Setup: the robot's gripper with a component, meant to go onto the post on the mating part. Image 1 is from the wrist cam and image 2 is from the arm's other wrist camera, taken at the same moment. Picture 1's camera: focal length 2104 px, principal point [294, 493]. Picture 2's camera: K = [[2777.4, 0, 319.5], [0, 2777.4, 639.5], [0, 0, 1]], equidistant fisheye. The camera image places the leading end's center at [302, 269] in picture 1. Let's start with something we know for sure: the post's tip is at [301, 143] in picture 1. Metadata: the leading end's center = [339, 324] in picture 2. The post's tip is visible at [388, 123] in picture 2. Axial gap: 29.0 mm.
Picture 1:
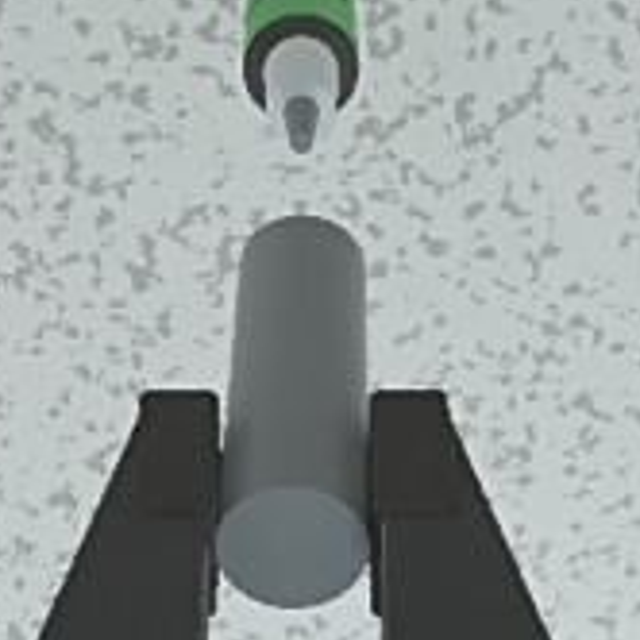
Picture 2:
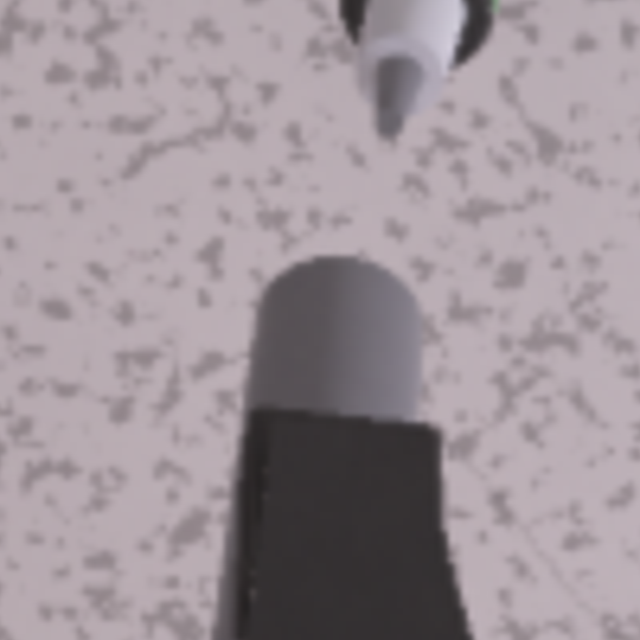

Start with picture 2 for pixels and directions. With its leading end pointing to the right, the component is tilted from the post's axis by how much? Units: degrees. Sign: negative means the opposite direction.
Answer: -4.6
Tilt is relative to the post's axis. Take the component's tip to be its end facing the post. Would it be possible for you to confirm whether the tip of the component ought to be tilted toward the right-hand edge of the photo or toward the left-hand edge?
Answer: It ought to be tilted toward the right-hand edge.
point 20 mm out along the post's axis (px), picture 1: [302, 227]
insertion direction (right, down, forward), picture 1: [0.00, -0.53, 0.85]
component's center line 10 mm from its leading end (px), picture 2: [331, 411]
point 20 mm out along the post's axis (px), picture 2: [356, 256]
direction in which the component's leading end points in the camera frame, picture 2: [0.06, -0.65, 0.76]
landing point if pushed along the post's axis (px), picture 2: [387, 123]
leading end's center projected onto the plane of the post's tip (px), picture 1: [301, 142]
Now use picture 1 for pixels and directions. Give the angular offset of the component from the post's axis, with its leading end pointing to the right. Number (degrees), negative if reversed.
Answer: 1.3
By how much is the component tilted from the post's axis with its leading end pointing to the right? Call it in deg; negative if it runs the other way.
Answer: 1.3
